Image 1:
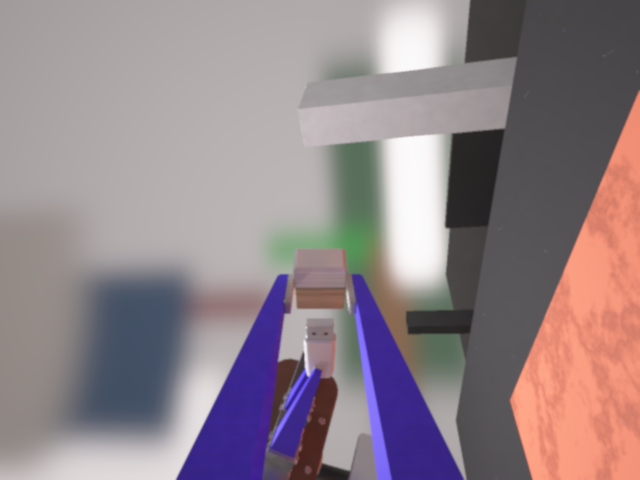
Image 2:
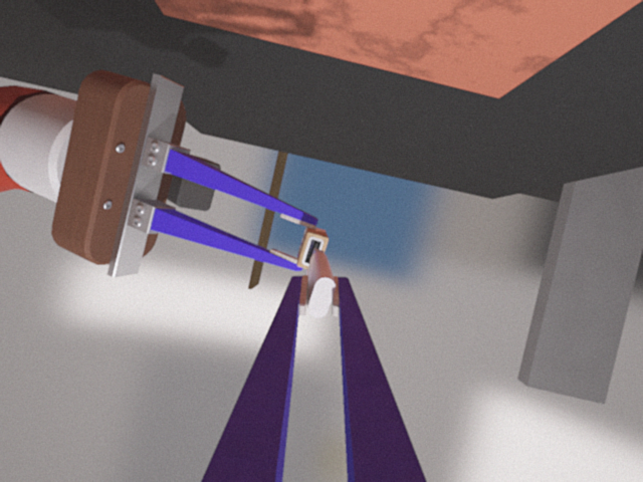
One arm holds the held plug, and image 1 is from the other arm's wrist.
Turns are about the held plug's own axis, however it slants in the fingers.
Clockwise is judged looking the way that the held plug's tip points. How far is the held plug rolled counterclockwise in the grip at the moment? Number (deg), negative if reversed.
-16

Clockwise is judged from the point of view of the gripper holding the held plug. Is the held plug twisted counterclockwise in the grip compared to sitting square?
no

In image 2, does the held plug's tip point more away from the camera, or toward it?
away

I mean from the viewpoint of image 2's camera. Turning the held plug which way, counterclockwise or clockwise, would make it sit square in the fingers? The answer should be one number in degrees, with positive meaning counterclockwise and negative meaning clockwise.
+16

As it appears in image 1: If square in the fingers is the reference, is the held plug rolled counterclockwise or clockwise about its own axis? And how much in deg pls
counterclockwise, 16 degrees
